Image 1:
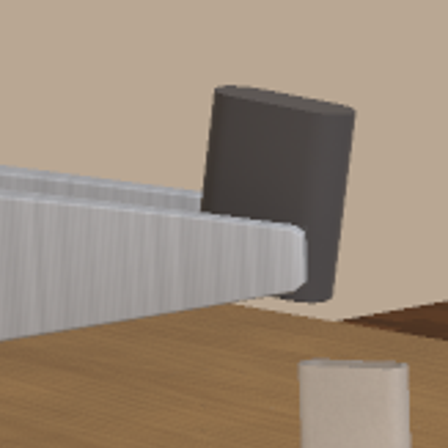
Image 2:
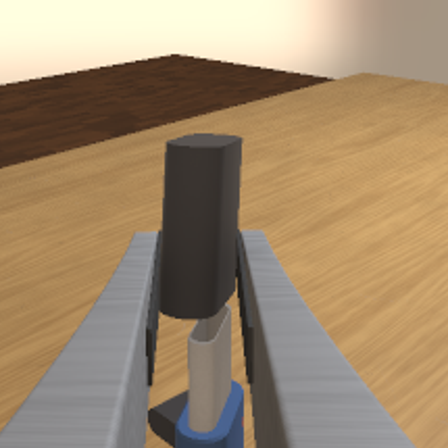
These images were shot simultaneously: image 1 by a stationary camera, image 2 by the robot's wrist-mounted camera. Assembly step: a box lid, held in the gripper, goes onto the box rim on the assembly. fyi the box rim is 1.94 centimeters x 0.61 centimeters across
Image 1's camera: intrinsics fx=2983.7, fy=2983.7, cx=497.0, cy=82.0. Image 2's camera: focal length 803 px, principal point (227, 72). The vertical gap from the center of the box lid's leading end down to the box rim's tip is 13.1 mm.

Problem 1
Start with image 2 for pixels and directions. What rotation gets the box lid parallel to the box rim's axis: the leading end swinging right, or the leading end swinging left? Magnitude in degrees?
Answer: 3° right
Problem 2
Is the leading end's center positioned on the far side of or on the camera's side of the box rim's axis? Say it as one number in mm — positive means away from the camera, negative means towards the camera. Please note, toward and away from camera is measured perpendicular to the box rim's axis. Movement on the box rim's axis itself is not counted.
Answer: -15
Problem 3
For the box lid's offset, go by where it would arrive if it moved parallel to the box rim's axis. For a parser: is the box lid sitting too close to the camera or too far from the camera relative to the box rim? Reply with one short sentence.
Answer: It is too close to the camera.
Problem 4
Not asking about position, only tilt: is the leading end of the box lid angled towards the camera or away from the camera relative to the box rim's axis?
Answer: towards
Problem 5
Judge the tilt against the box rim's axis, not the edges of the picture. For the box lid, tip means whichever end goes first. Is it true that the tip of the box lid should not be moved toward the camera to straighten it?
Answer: Yes
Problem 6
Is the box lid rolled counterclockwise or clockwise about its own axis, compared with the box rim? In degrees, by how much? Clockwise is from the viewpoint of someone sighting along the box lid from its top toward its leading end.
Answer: 0°
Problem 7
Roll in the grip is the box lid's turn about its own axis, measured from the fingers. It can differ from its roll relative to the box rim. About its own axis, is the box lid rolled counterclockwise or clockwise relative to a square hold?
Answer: clockwise
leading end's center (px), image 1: (262, 286)
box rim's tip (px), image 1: (352, 364)
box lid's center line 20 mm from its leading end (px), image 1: (276, 171)
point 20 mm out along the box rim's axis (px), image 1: (348, 246)
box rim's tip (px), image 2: (210, 322)
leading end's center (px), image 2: (198, 300)
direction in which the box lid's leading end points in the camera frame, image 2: [-0.05, 1.00, 0.03]
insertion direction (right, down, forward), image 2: [0.00, 0.98, 0.19]
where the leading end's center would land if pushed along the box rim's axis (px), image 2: (198, 359)
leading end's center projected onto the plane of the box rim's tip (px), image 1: (265, 362)
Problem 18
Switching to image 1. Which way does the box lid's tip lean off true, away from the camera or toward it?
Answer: Away
